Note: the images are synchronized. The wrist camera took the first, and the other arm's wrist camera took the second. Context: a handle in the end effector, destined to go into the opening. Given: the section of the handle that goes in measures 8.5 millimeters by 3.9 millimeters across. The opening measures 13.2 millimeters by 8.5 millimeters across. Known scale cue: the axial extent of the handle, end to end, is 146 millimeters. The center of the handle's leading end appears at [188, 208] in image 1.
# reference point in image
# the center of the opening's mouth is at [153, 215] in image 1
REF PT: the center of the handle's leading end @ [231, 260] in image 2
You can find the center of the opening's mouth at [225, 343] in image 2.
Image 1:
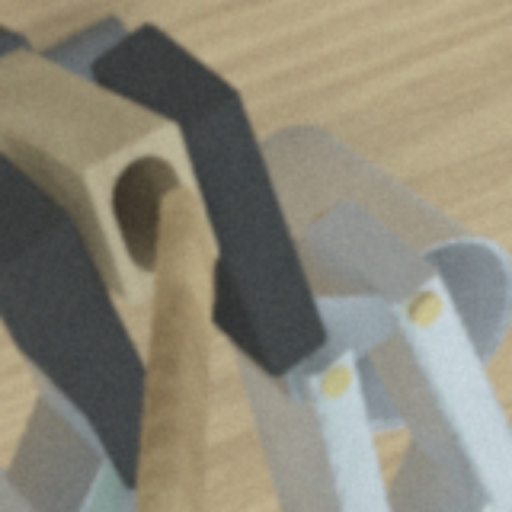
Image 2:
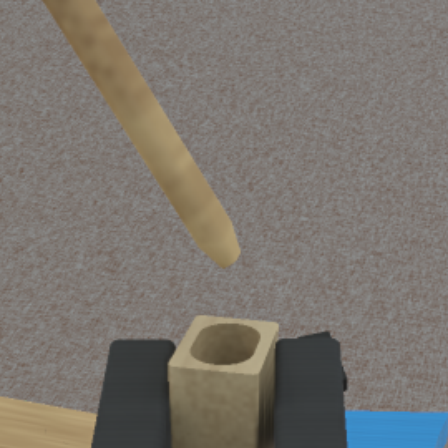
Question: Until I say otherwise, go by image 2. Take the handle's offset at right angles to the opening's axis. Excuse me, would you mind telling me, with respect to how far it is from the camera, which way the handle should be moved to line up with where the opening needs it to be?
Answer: Nearer the camera
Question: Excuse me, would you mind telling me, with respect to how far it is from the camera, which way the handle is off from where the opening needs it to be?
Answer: Too far from the camera
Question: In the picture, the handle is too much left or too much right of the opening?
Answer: Too much right
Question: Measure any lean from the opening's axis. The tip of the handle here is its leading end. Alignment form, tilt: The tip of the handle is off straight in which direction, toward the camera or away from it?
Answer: The tip is off straight by 8° toward the camera.
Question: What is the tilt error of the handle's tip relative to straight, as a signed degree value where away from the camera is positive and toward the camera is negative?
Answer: -8°
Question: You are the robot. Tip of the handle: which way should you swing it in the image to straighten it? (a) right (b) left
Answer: b
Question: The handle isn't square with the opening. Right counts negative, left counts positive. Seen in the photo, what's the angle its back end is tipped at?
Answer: 32°
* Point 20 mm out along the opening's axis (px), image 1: [250, 270]
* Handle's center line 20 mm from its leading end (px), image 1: [182, 308]
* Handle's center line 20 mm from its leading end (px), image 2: [147, 125]
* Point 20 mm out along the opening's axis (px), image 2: [226, 197]
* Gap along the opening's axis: 10.3 mm
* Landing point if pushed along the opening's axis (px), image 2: [230, 330]
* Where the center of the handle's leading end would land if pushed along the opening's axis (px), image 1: [140, 182]
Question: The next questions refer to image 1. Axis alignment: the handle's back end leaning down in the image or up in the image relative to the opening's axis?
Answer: Down
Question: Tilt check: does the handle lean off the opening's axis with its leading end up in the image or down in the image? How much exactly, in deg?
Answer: 25 degrees up
